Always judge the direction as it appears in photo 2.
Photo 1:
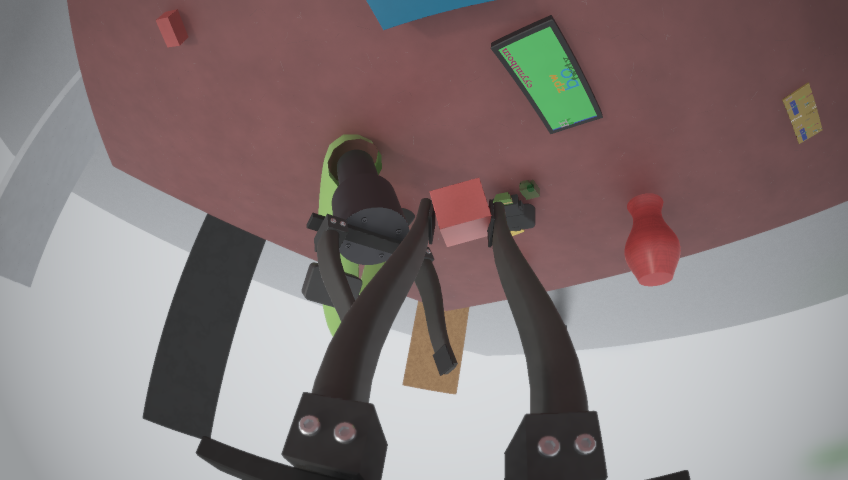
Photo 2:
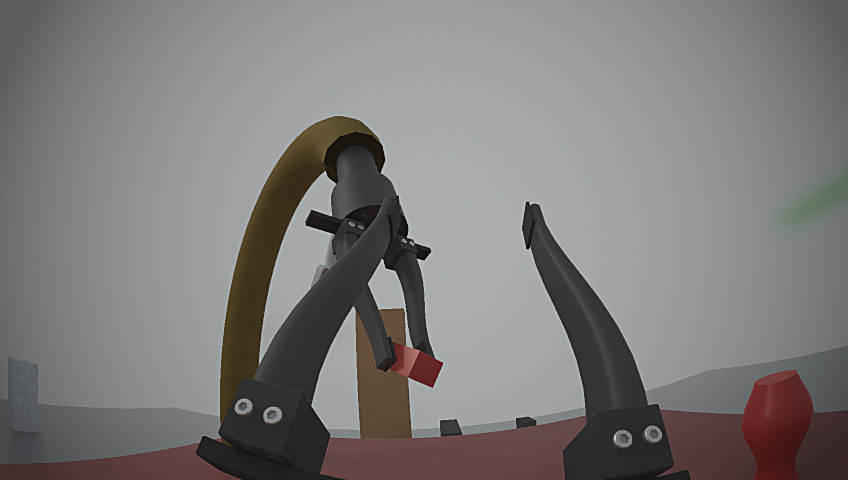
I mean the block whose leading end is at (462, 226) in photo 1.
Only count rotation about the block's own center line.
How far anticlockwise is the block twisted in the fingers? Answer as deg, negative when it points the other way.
-18
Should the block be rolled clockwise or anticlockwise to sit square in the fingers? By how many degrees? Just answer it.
anticlockwise, 18 deg
